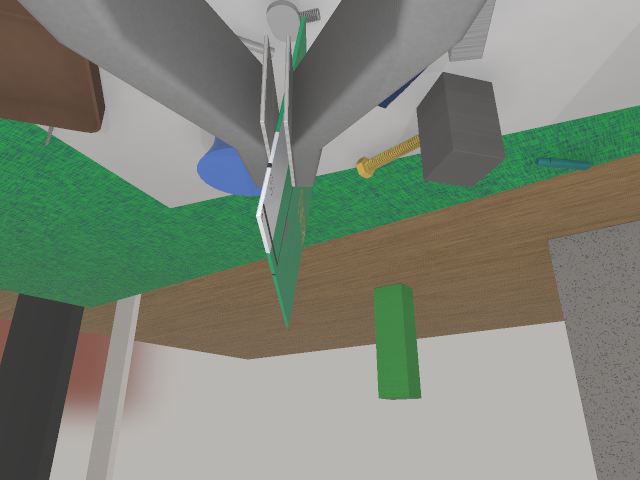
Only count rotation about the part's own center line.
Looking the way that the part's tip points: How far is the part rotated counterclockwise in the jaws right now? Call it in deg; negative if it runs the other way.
-8

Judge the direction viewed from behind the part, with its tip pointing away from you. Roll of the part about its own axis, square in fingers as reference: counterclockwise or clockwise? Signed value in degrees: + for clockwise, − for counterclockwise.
8
